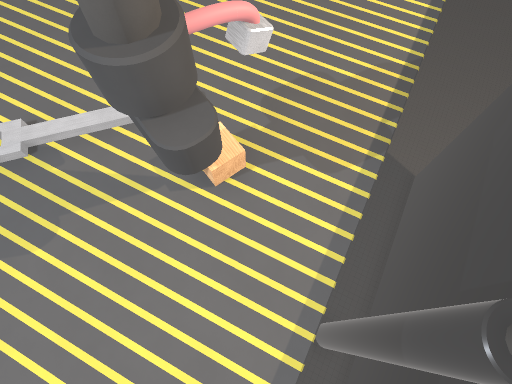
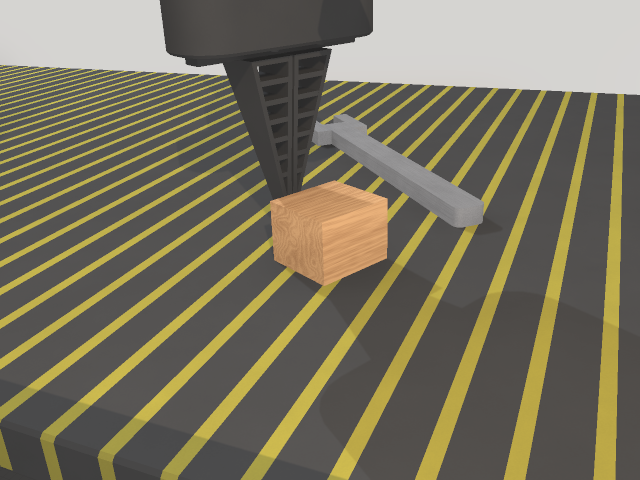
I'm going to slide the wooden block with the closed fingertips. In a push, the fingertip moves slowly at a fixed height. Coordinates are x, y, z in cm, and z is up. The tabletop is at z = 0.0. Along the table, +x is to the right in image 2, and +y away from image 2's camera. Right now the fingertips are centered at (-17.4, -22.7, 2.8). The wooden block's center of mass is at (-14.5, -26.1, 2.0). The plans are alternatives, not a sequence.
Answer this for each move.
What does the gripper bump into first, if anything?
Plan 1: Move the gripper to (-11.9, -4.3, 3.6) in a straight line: Nothing
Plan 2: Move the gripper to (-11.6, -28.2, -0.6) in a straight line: The wooden block
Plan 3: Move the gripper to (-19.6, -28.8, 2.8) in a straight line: The wooden block
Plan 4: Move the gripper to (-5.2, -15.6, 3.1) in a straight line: Nothing
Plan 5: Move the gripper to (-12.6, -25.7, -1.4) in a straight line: The wooden block
